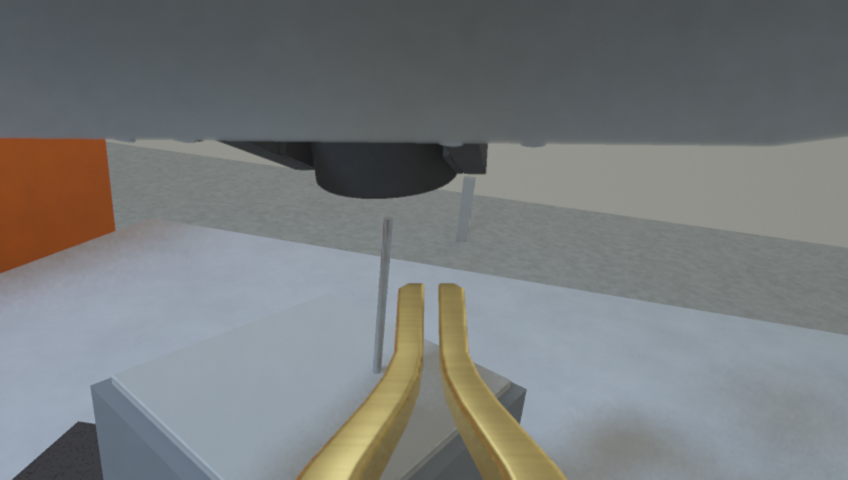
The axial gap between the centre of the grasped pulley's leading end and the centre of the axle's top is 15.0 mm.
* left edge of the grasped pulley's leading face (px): (317, 179)
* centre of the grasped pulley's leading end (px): (387, 176)
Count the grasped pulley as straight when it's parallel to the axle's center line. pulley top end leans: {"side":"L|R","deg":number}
{"side":"L","deg":8}
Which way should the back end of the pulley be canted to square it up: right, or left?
It should be canted right.
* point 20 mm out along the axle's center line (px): (393, 156)
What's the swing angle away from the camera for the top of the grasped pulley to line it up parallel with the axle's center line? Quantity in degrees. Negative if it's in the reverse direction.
5
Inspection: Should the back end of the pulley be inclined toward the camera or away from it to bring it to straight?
The back end should be inclined 5° away from the camera.
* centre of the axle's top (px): (388, 218)
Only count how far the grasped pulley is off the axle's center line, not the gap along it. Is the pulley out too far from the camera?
No
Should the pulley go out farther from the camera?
Yes
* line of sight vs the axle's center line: 73°
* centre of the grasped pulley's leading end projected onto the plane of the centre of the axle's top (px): (384, 222)
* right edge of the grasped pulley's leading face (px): (457, 172)
